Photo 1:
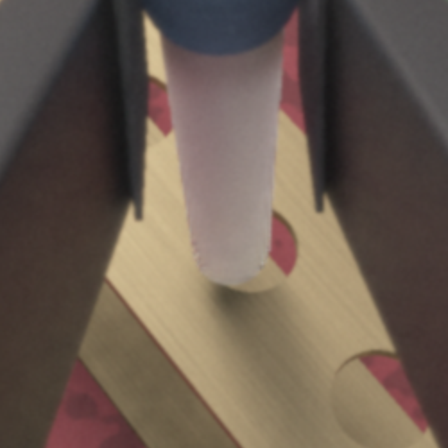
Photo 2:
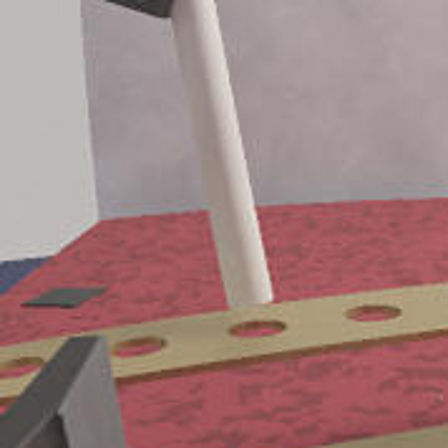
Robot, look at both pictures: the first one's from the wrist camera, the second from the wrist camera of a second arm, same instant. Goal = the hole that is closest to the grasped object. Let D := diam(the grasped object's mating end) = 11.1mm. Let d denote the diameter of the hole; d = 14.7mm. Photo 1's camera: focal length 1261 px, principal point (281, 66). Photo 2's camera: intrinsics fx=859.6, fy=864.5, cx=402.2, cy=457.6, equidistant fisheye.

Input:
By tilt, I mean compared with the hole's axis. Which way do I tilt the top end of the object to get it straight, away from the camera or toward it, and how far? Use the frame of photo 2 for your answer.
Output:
Toward the camera, 11 degrees
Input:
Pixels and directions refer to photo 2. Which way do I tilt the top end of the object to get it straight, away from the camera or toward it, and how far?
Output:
Toward the camera, 11 degrees
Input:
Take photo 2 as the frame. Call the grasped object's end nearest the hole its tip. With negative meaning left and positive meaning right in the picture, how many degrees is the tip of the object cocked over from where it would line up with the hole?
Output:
8°
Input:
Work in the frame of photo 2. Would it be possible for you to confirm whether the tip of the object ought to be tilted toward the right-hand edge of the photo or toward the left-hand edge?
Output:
It ought to be tilted toward the left-hand edge.
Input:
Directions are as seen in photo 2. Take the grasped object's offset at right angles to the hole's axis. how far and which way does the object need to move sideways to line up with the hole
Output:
1 mm right
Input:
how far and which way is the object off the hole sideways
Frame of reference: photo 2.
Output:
1 mm left
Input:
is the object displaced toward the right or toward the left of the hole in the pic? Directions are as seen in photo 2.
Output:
toward the left
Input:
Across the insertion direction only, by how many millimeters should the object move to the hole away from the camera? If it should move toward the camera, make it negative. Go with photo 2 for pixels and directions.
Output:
-4 mm
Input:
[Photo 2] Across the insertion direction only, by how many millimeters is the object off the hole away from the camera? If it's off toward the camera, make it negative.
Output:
+4 mm
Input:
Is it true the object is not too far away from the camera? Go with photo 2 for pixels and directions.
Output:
No
